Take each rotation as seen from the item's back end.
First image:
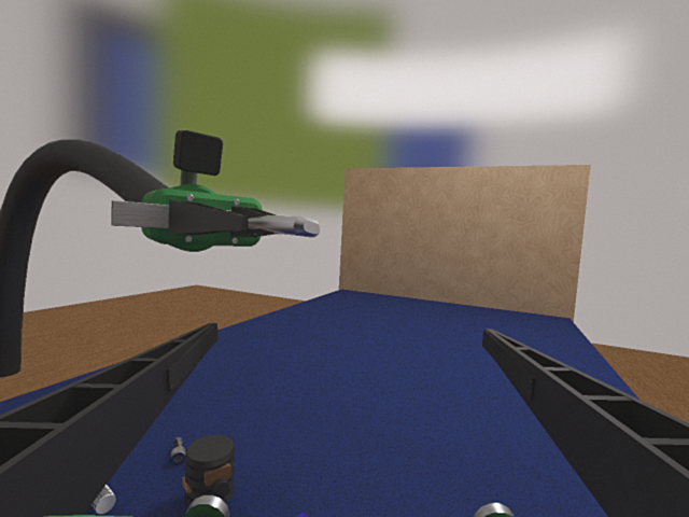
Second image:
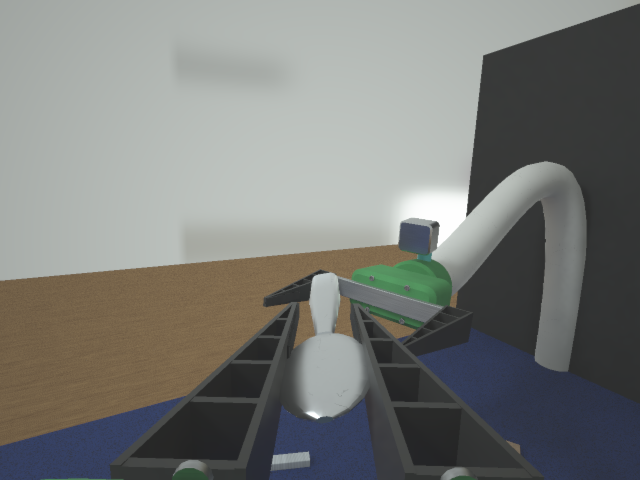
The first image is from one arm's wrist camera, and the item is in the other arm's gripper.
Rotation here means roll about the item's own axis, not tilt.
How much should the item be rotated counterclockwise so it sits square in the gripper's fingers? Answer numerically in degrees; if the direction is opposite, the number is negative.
-11
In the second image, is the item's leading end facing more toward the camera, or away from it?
Away
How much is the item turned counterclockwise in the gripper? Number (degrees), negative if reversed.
+11
